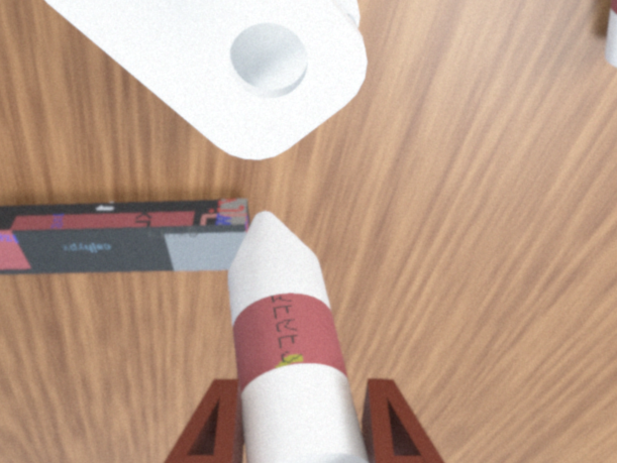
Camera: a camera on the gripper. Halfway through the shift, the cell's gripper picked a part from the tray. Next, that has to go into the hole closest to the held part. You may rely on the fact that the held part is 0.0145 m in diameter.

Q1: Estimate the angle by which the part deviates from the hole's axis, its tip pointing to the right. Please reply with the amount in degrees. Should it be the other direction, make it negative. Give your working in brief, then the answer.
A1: Tip at (264, 219)
30 mm back along its center line: (289, 364)
If it were straight, that would be at (255, 366)
The difference has a component of 33.7 px to the right
At about 7.29 px/mm, that's 33.7 / 7.29 = 4.6 mm
Its tail end leans asin(4.6 / 30) = 9° that way, so its tip points to the left
Final answer: -9
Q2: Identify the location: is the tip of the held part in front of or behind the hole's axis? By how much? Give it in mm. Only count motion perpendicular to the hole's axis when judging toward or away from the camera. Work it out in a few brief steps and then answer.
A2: Tip at (264, 219), hole at (268, 62)
Gap along the axis ≈ 37.8 mm
Pushed straight in, it lands at (271, 101)
Its miss has a component of 38.7 px away from the viewer
Scale that way ≈ 4.4 px/mm
Offset = 38.7 / 4.4 = 8.8 mm
Final answer: 8.8 mm behind
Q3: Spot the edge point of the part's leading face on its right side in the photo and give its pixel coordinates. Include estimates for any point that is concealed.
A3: (274, 219)
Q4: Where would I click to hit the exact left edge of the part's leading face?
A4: (253, 219)
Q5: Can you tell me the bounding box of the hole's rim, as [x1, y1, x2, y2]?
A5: [228, 22, 308, 98]
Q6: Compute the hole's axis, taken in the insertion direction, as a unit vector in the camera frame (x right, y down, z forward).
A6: [0.02, -0.74, 0.67]
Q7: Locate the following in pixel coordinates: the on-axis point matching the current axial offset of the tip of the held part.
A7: (260, 178)
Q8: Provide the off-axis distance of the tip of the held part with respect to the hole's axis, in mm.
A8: 8.9
